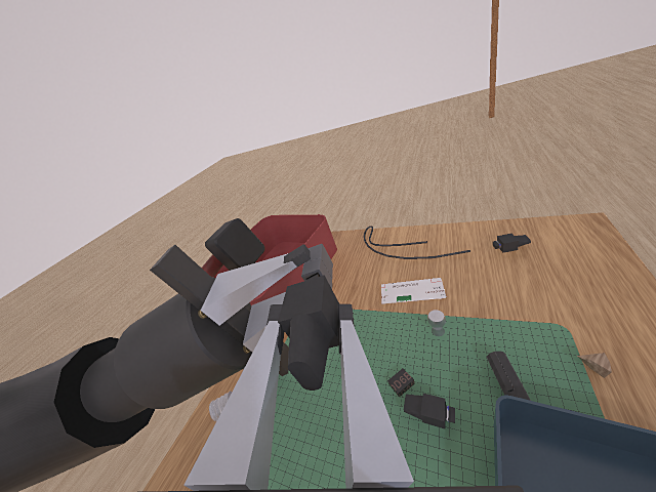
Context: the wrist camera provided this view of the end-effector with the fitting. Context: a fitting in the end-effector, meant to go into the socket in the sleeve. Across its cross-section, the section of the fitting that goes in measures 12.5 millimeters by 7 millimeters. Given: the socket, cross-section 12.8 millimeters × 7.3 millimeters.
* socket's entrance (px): (316, 283)
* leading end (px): (316, 285)
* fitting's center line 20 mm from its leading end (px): (312, 316)
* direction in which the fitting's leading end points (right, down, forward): [0.04, -0.53, 0.85]
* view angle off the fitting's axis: 41 degrees
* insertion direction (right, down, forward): [0.04, -0.53, 0.85]
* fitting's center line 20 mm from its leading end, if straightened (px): (312, 316)
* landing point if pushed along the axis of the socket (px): (316, 281)

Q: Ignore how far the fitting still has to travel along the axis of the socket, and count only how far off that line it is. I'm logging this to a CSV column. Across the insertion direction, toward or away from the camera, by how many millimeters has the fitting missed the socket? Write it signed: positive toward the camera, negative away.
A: 1.7

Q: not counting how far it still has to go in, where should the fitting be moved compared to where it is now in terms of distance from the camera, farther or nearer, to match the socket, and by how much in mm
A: farther, 1.7 mm

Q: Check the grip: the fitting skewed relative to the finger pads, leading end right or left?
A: right
